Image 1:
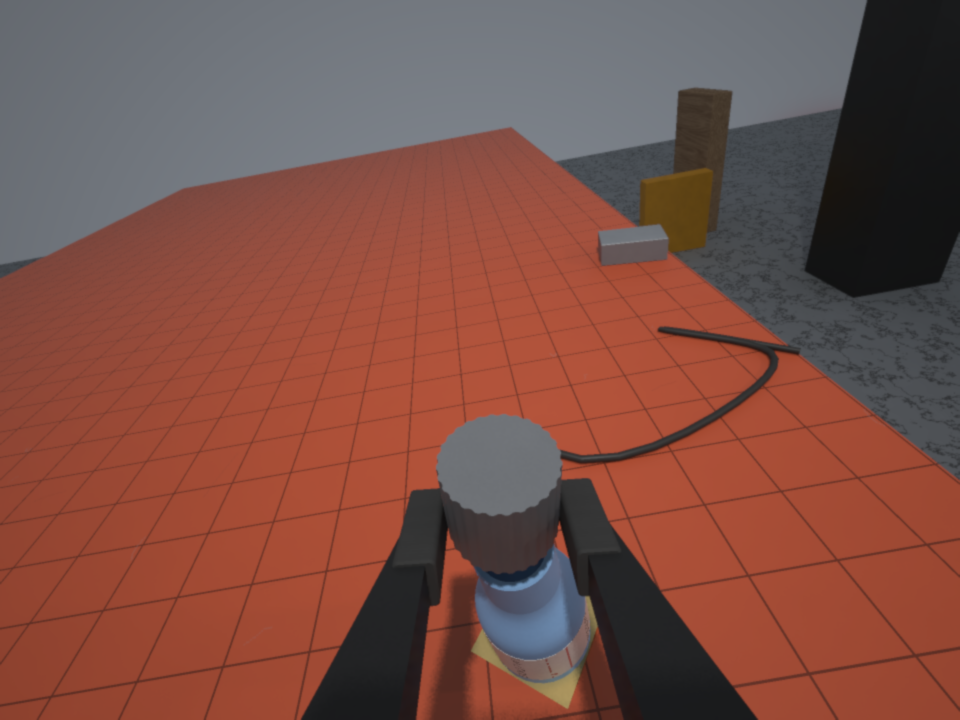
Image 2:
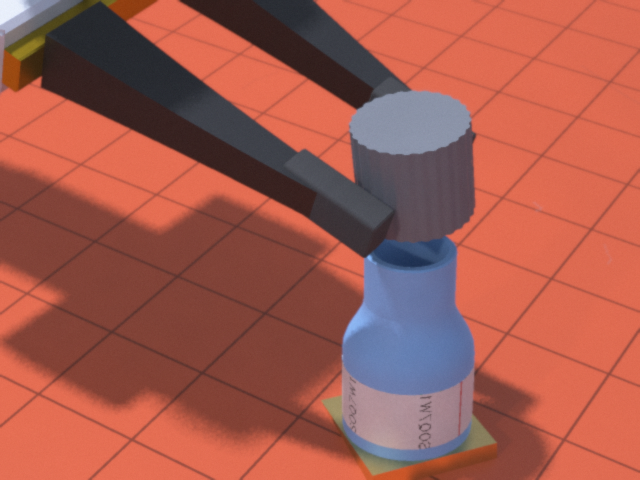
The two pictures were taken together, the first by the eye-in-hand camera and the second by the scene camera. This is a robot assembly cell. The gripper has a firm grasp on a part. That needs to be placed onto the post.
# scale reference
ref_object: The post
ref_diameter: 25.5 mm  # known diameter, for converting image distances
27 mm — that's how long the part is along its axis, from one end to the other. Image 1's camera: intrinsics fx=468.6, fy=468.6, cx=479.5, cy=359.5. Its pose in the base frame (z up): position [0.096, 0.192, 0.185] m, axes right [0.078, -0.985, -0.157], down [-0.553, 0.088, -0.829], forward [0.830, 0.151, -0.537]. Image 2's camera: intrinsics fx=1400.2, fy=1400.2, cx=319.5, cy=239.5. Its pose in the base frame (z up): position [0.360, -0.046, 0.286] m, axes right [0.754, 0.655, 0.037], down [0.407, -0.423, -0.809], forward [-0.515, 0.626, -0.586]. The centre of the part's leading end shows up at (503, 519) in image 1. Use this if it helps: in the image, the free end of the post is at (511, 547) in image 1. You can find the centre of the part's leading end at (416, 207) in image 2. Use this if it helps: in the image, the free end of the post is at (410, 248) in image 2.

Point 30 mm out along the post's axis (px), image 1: (490, 489)
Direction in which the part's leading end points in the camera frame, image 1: [0.07, 0.77, 0.63]
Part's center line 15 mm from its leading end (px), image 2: (412, 161)
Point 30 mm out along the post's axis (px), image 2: (413, 148)
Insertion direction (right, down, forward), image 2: [0.01, 0.87, 0.48]
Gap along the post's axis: 13 mm
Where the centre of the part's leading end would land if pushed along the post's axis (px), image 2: (415, 249)
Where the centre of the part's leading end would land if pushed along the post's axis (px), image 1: (511, 542)
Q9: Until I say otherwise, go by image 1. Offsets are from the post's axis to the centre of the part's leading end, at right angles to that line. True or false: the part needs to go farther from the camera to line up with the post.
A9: False
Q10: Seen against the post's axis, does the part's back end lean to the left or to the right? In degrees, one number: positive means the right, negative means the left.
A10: 8
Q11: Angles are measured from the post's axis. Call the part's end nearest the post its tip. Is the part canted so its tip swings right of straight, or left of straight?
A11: Left
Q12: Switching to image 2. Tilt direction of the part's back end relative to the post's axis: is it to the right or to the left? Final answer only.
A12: Left
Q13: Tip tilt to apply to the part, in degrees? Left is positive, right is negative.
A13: +5°
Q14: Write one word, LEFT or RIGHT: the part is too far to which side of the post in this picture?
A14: RIGHT
